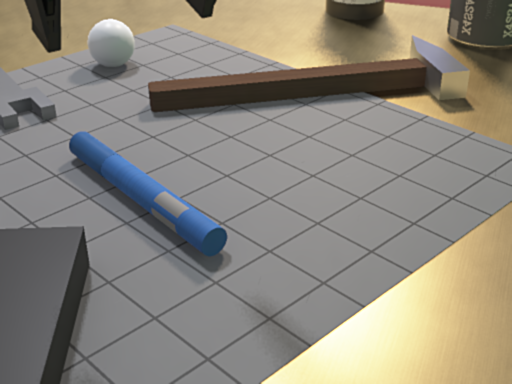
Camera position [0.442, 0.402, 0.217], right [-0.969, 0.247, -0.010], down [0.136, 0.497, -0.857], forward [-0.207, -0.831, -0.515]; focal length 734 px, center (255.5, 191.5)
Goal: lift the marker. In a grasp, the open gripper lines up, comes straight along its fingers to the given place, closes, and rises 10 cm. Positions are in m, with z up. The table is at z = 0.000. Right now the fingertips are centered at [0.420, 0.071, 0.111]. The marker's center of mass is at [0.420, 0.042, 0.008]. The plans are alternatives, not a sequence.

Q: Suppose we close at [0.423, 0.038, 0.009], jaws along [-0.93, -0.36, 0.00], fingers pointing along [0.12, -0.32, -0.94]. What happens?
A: It's held firmly, and lifts cleanly.

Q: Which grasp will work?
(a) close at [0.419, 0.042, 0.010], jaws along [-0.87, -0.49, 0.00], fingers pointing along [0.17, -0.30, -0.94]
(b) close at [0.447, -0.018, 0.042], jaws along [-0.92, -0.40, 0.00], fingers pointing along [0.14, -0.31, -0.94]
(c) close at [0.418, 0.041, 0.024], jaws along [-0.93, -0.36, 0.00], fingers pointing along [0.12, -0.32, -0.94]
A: (a)

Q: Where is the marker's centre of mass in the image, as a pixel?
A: [139, 186]

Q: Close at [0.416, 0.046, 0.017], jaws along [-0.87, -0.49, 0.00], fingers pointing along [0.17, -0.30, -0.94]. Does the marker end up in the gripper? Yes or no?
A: No

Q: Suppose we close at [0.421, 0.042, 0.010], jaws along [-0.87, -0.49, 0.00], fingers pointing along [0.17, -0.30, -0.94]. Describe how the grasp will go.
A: It's held firmly, and lifts cleanly.
